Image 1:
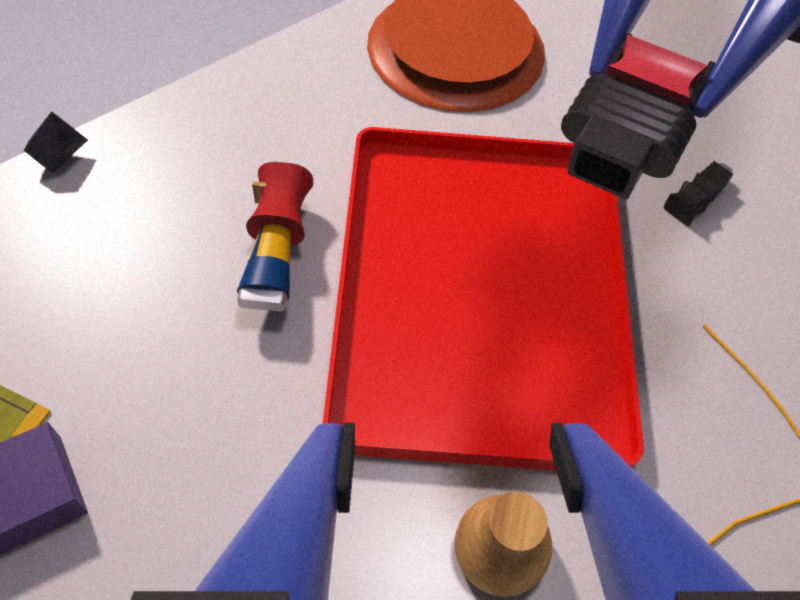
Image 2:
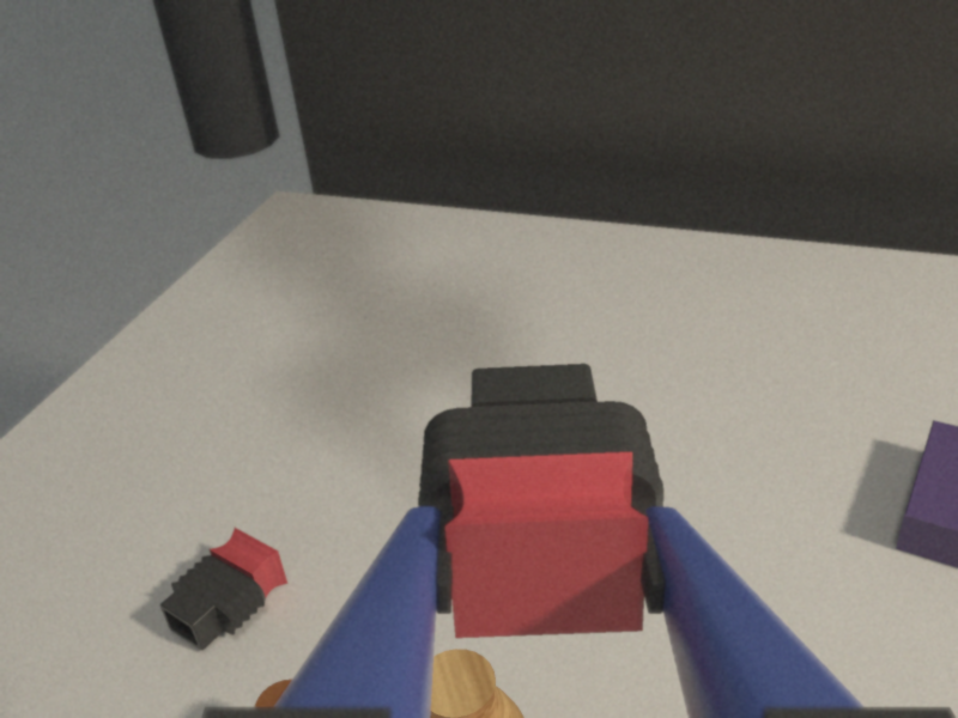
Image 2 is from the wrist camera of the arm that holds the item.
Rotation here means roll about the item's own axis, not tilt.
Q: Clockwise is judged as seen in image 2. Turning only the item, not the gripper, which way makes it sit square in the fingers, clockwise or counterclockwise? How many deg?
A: Clockwise, 3°

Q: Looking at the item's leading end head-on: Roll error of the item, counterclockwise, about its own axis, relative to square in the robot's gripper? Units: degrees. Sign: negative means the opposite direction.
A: -3

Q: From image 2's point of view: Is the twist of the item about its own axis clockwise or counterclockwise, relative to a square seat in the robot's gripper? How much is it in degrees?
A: Counterclockwise, 3°

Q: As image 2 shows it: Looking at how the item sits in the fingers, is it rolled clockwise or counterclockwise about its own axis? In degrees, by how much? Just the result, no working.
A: Counterclockwise, 3°
